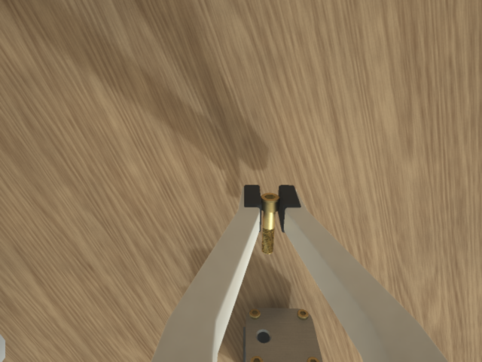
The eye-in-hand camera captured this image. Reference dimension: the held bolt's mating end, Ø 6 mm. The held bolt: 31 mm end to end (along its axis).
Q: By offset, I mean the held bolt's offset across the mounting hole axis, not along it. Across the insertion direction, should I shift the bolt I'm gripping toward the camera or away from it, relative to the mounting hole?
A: I should shift it toward the camera.
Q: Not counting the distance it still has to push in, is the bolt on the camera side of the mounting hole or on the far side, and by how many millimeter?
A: On the far side, 5.0 mm.
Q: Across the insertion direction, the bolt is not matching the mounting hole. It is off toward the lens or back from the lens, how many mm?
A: Back from the lens, 5.0 mm.
